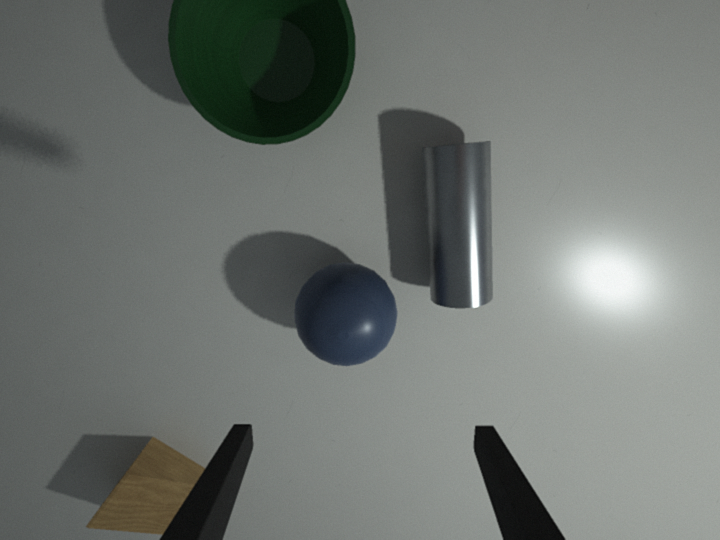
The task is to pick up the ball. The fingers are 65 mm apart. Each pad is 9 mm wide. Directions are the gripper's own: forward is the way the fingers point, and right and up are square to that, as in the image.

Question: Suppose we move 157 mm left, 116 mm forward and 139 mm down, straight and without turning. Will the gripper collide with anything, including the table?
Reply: No.

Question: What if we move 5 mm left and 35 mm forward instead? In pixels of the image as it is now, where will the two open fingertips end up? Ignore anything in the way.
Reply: [262, 374] and [437, 375]

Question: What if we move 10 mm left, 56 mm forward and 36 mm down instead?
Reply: [267, 421] and [414, 422]
